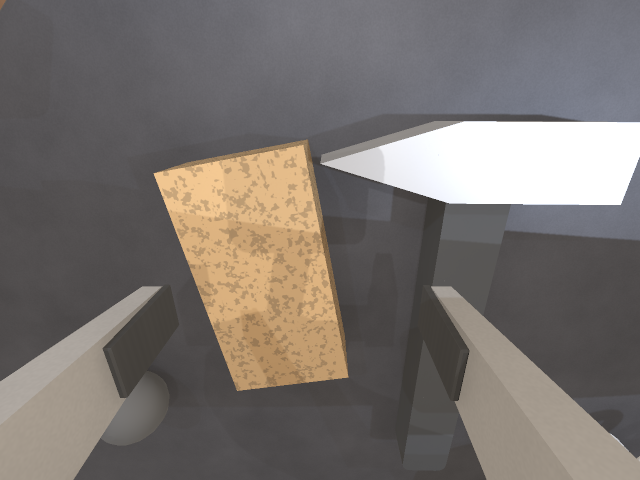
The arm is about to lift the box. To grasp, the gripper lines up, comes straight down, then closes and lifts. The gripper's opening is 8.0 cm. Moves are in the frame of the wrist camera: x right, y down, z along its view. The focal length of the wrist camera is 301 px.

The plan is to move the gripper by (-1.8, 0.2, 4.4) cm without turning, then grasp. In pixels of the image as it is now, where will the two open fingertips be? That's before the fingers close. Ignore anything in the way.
(181, 290) and (350, 290)

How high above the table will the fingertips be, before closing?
3.0 cm

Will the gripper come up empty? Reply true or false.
false
